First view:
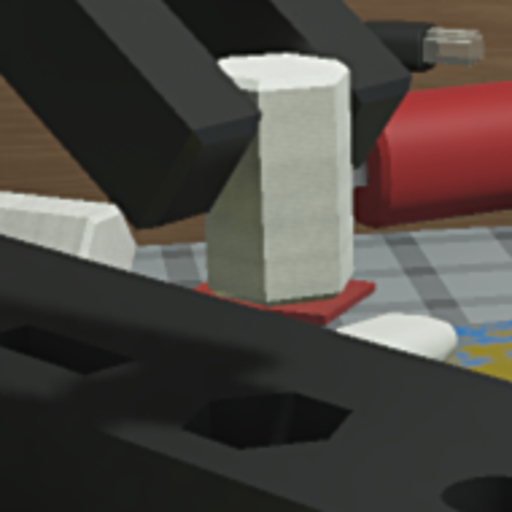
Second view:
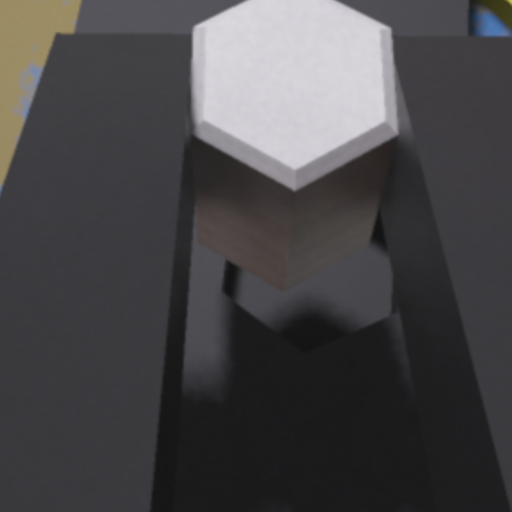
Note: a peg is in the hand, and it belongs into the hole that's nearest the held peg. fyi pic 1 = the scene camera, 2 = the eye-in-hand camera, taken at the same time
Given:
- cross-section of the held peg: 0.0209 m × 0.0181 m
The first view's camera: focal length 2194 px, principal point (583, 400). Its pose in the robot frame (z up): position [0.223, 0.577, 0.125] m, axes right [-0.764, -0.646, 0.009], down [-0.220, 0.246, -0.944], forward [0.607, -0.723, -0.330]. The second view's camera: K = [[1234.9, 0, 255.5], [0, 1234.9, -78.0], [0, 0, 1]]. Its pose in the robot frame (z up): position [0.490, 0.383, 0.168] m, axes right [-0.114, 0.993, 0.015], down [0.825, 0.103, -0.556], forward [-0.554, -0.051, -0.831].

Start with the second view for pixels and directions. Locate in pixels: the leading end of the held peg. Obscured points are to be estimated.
(282, 200)

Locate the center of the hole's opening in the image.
(313, 251)

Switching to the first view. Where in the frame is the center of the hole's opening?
(267, 419)

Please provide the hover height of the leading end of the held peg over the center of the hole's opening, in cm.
1.78 cm

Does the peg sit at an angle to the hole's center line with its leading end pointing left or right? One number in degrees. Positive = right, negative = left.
0

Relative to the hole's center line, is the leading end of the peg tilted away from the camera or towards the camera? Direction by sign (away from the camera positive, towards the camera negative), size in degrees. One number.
0

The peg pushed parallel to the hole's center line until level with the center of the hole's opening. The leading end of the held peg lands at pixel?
(286, 410)

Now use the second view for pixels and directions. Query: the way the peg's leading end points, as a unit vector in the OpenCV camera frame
[-0.01, 0.56, 0.83]

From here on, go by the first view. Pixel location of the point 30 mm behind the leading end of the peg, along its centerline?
(274, 70)

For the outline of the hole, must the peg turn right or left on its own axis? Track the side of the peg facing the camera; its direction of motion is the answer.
left

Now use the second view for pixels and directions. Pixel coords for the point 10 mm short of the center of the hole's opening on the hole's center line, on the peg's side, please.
(318, 222)

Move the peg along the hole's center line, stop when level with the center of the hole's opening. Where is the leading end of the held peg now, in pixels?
(277, 254)

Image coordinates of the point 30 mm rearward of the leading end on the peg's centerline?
(293, 75)

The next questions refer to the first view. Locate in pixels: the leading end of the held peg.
(282, 288)

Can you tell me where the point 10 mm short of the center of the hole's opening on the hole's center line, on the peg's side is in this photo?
(264, 350)

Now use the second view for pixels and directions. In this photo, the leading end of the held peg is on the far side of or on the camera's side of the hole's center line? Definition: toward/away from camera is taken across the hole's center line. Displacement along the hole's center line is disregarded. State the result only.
camera's side

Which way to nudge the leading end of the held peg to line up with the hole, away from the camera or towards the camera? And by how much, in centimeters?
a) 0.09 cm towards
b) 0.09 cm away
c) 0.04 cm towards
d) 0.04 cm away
b
